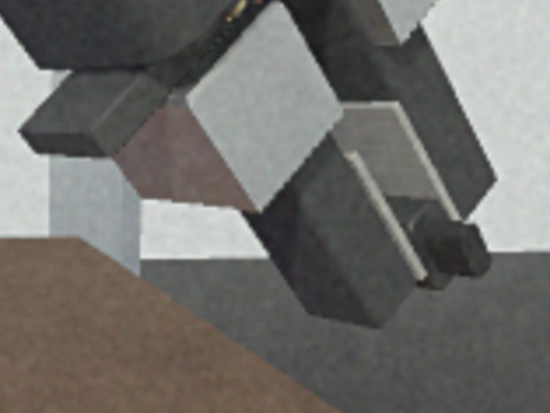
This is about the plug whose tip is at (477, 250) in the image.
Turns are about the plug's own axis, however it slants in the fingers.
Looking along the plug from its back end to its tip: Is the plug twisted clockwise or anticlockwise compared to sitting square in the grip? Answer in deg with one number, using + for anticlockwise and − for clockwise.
+4.5
